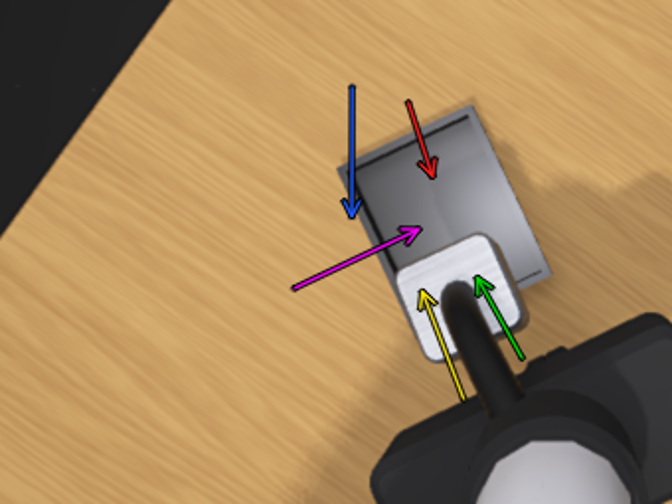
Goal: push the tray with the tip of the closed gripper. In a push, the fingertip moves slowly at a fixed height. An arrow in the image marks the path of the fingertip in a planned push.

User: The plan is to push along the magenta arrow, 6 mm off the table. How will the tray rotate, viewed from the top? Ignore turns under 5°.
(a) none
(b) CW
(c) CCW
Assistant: a
